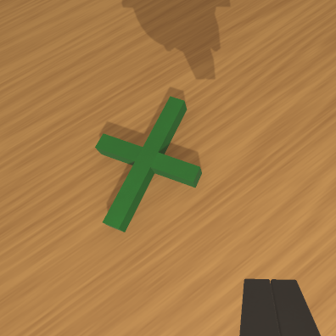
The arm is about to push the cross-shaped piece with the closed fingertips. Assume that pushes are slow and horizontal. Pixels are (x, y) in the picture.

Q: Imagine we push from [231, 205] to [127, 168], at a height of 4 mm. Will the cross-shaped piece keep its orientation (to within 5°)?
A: No
